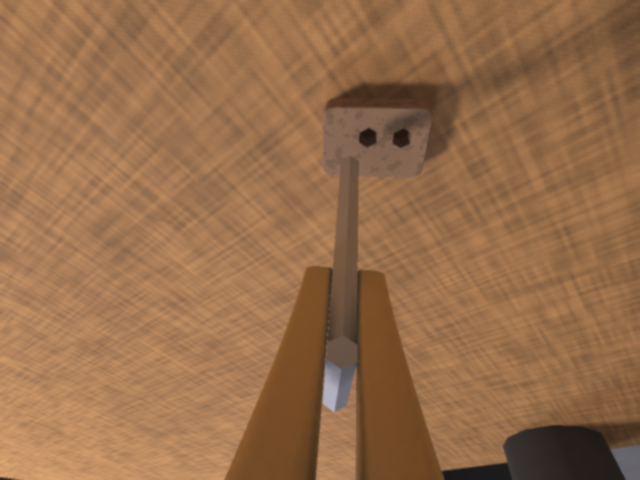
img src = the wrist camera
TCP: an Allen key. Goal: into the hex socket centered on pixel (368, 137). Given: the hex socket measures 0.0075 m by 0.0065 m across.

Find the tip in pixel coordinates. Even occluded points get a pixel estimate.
(349, 163)
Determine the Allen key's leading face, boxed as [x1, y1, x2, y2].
[341, 156, 357, 170]
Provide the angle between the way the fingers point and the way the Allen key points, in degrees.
7
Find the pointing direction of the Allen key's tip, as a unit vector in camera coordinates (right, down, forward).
[0.09, -0.74, 0.67]
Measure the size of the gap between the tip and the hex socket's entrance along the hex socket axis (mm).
13.7
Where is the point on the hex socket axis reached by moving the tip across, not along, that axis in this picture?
(369, 154)
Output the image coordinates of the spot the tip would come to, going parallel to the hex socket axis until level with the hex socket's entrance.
(350, 146)
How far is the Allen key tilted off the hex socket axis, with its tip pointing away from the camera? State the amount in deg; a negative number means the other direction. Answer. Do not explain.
-8
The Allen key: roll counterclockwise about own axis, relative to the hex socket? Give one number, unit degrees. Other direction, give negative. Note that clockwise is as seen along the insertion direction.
-2
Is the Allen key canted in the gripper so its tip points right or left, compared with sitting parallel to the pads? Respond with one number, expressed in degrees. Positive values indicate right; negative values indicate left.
0
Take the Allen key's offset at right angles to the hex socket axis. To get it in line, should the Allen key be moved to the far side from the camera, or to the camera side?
To the camera side, 3.1 mm.
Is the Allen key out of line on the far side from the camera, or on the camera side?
On the far side from the camera, 3.1 mm.
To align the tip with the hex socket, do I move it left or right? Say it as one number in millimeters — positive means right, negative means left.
6.6
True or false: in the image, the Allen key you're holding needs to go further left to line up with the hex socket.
False
